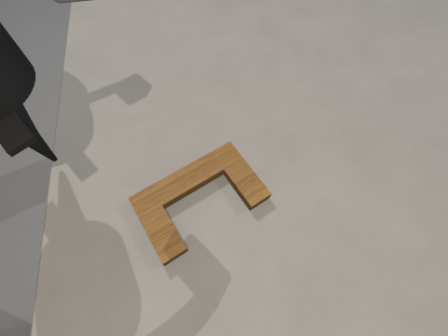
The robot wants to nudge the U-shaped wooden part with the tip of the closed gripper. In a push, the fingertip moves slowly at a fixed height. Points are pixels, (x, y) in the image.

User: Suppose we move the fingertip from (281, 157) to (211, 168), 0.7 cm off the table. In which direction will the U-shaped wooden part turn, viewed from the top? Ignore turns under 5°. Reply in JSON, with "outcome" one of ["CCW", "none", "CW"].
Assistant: {"outcome": "CCW"}
